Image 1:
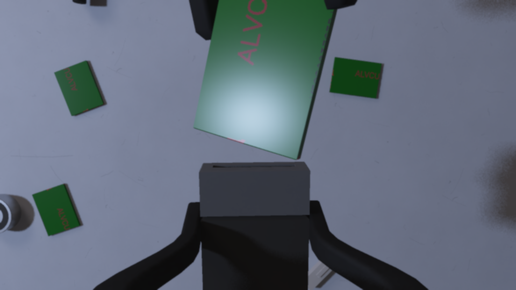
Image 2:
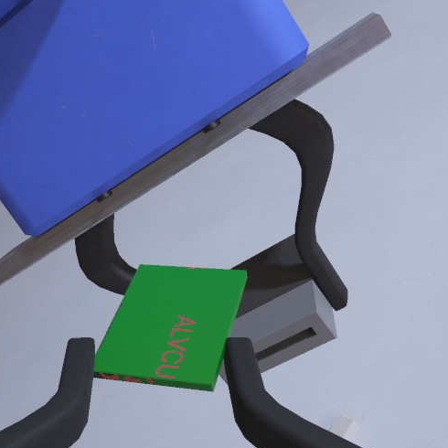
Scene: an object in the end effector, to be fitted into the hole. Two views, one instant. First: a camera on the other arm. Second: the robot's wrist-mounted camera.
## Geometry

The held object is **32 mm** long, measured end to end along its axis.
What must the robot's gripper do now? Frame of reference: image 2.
Swing the object's rear end 10° to the right and 9° nearer to the camera, pivoting on its leading end. Twist it 29° anticlockwise, as seen from its rear end. Shift the object 19.1 mm to the right and 32.0 mm further from the camera. Then slide it straight in.

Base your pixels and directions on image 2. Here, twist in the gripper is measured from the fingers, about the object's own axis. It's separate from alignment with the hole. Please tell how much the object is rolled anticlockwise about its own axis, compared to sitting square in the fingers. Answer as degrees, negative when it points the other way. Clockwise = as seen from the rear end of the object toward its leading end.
11
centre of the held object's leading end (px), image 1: (243, 143)
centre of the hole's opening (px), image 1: (254, 165)
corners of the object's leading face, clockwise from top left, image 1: (192, 128), (198, 128), (300, 159), (296, 160)
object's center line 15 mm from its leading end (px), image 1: (260, 69)
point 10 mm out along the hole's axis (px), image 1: (254, 133)
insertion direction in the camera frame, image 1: [0.01, 0.98, 0.18]
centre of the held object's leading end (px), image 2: (192, 270)
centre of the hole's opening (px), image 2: (271, 351)
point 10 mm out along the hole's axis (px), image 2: (272, 377)
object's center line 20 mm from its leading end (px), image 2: (167, 334)
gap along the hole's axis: 14.0 mm
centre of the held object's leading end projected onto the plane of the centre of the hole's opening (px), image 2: (197, 239)
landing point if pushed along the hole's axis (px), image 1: (244, 209)

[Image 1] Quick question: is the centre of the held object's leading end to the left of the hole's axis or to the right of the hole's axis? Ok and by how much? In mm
2.5 mm left
